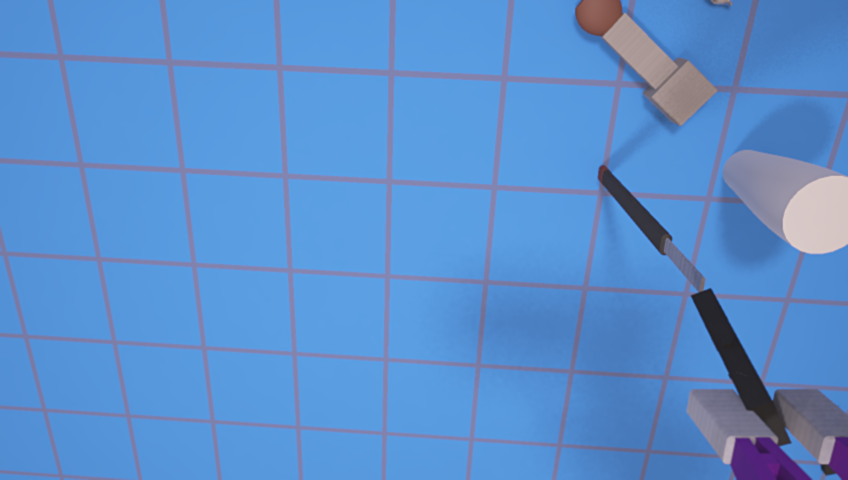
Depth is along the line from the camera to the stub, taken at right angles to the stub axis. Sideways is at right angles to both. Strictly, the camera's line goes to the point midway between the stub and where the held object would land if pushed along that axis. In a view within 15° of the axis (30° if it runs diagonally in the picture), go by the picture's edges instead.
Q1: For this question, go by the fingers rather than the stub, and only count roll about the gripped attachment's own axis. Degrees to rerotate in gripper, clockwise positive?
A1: +32°
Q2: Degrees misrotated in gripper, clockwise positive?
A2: -32°
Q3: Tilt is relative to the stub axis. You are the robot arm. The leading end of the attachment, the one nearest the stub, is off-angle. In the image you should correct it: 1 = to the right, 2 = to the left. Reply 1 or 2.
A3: 2
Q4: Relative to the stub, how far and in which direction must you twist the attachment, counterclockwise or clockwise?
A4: Twist it 31° clockwise.
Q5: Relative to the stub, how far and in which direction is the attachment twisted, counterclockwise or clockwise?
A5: It's twisted 31° counterclockwise.
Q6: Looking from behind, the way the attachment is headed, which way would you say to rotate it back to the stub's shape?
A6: Clockwise.
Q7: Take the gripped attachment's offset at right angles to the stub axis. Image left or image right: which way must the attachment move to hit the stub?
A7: Image right
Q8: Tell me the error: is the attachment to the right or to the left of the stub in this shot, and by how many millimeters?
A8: To the left, 2.6 millimeters
